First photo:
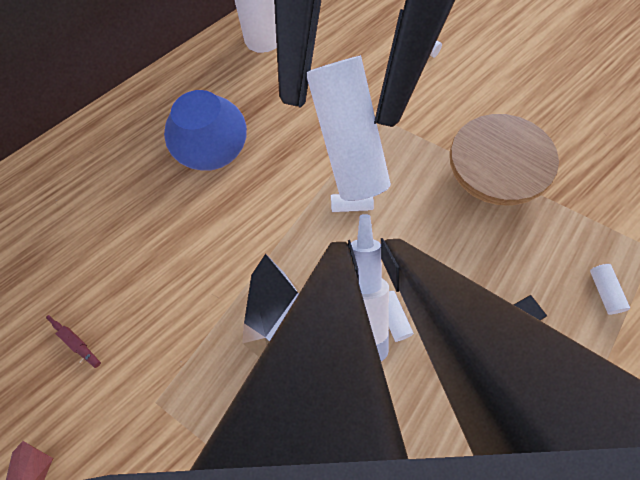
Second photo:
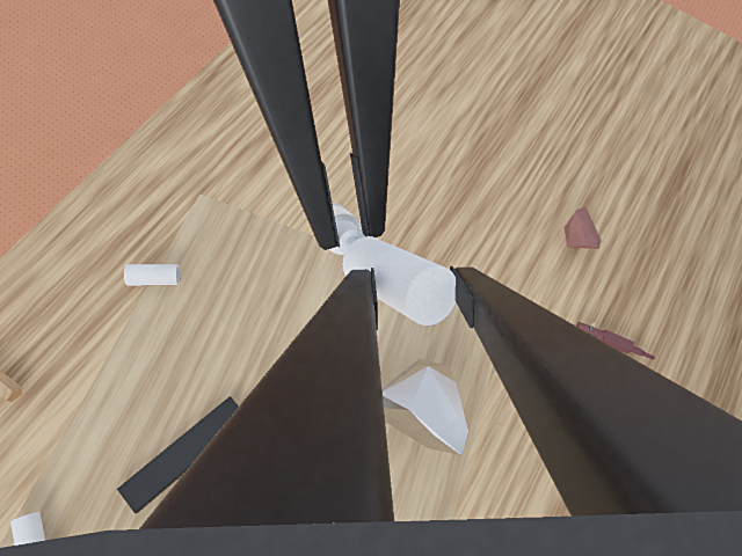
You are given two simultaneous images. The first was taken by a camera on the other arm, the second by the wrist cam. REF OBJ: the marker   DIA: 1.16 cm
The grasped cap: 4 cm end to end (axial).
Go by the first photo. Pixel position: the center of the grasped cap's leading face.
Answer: (365, 191)

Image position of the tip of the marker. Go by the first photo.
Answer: (364, 216)

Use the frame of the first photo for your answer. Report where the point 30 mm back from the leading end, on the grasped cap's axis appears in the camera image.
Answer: (341, 97)

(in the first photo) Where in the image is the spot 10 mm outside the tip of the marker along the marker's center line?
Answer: (364, 187)

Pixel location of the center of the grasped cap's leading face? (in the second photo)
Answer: (365, 261)

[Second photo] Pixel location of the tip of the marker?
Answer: (359, 250)

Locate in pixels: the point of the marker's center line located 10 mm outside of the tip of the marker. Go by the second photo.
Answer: (366, 257)

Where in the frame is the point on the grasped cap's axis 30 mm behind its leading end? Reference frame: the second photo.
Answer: (413, 286)

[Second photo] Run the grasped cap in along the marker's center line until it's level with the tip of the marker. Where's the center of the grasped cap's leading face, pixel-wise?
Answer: (359, 255)

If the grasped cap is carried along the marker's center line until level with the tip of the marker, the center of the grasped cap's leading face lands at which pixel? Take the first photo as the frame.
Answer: (365, 214)

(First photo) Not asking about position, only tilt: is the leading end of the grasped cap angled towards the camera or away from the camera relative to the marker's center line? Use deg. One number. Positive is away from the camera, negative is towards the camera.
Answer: -2

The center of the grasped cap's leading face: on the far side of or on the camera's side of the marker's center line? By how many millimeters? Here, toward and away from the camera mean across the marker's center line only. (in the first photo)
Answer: far side, 2 mm

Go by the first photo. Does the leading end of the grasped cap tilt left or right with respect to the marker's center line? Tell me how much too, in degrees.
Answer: right, 13°
